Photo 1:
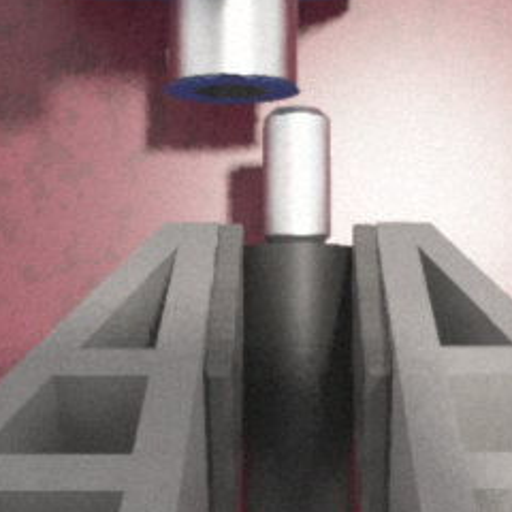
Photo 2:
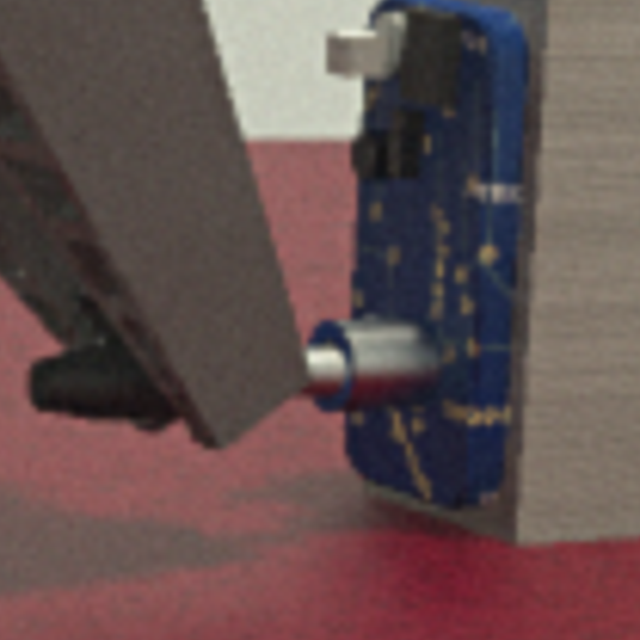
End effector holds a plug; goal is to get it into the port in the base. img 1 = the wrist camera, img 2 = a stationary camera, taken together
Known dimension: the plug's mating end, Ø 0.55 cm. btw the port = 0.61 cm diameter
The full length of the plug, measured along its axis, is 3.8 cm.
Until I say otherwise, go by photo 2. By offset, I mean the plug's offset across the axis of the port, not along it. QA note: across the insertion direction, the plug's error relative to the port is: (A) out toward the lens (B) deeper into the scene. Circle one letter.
A
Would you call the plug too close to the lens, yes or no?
Yes
